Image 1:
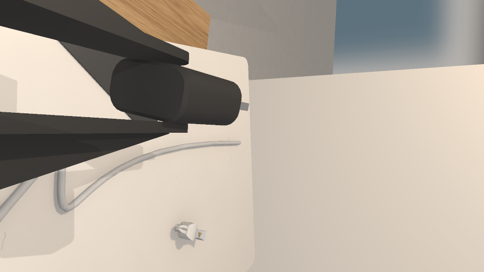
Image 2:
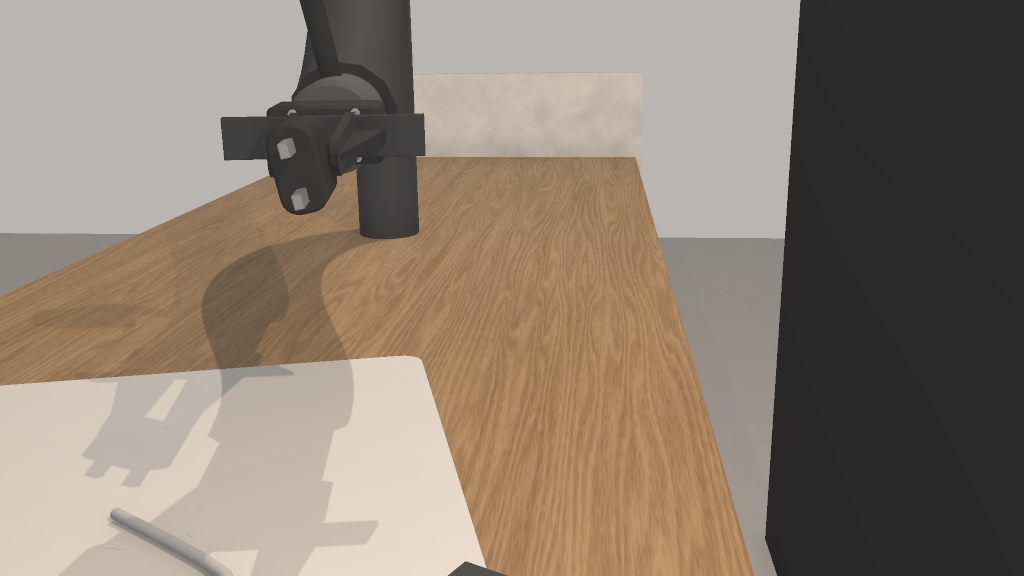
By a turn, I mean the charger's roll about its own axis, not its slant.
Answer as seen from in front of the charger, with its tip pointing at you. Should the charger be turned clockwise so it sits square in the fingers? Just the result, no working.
Yes
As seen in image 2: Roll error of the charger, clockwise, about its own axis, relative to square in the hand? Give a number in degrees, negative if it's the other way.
-11
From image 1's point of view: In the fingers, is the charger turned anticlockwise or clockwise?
Clockwise
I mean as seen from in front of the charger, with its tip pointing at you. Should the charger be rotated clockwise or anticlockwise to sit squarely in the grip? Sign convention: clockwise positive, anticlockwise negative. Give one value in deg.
11
